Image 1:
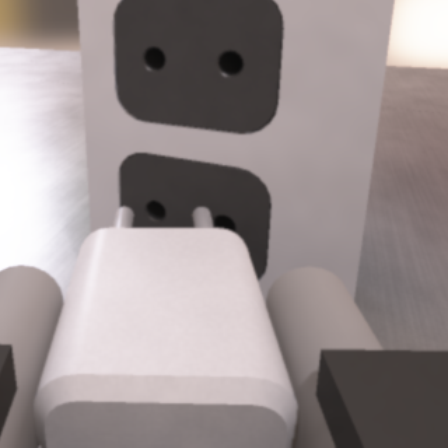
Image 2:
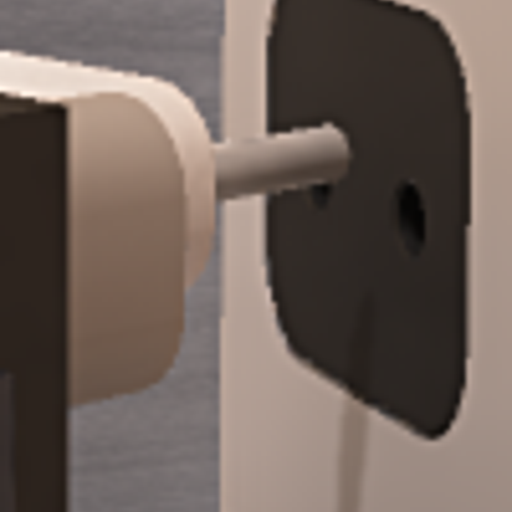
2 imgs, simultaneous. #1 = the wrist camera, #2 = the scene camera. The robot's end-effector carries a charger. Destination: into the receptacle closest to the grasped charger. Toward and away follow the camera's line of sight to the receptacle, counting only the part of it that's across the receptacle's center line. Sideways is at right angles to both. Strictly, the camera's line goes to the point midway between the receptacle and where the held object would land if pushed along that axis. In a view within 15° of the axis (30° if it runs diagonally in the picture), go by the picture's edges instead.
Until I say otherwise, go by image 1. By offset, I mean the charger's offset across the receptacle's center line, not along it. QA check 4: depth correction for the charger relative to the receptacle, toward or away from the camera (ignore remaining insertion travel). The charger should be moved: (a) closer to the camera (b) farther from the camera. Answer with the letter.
b
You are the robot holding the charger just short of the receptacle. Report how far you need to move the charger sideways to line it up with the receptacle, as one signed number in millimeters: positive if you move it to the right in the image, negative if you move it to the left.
+6 mm
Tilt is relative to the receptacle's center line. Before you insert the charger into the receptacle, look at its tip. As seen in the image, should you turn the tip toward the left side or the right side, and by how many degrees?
The right side, 19 degrees
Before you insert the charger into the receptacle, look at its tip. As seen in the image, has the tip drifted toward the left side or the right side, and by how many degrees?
The left side, 19 degrees
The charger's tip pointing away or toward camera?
away
